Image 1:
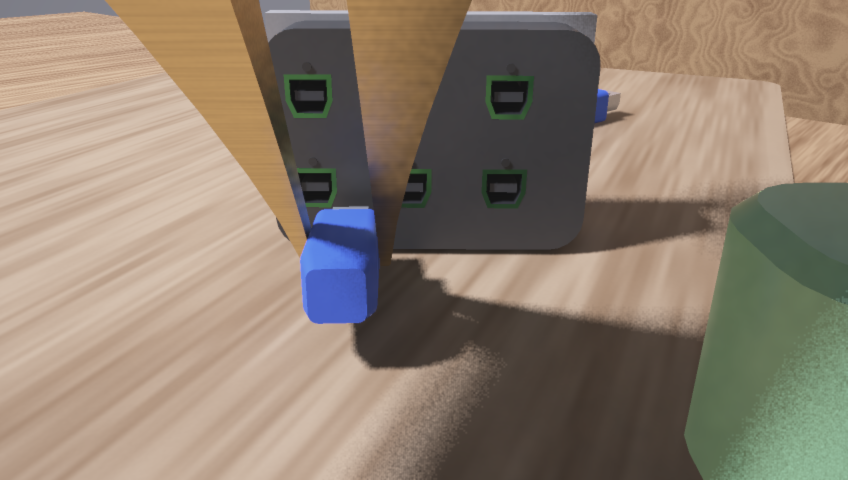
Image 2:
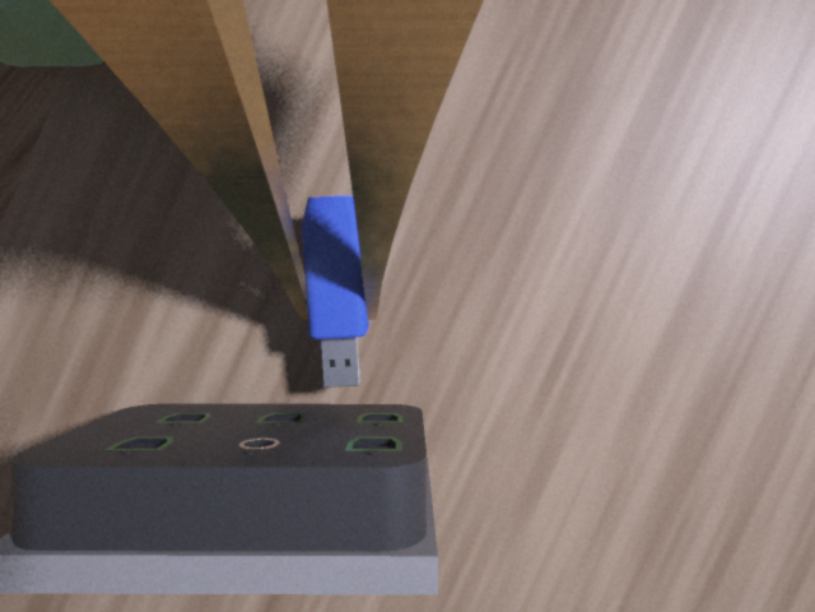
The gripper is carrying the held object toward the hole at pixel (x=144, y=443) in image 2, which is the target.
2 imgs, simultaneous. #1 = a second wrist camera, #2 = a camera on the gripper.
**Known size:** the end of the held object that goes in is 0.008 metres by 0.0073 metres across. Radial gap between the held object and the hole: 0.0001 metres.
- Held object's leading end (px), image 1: (351, 221)
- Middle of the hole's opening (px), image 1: (509, 97)
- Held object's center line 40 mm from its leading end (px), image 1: (338, 288)
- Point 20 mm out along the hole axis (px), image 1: (520, 120)
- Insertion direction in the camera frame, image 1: [0.00, -0.41, 0.91]
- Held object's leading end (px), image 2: (343, 382)
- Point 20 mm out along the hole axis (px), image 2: (142, 339)
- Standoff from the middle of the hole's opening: 7.2 mm
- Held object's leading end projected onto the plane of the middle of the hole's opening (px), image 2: (343, 412)
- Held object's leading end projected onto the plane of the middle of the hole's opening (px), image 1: (354, 210)
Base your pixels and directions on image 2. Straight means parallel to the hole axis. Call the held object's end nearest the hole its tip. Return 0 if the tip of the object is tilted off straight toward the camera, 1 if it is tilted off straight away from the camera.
1
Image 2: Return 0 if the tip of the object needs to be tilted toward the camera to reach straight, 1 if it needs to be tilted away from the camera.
0
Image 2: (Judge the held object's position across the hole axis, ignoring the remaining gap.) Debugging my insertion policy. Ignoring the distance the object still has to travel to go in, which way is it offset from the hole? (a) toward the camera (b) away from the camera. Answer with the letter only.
b
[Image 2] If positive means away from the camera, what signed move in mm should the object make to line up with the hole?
-17.1 mm
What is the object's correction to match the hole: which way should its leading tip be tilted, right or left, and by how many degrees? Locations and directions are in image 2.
Left, 4 degrees
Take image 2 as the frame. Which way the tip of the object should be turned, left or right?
It should be turned to the left.
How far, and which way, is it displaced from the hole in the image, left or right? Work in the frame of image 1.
36.2 mm left
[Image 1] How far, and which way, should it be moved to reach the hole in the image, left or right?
36.2 mm right
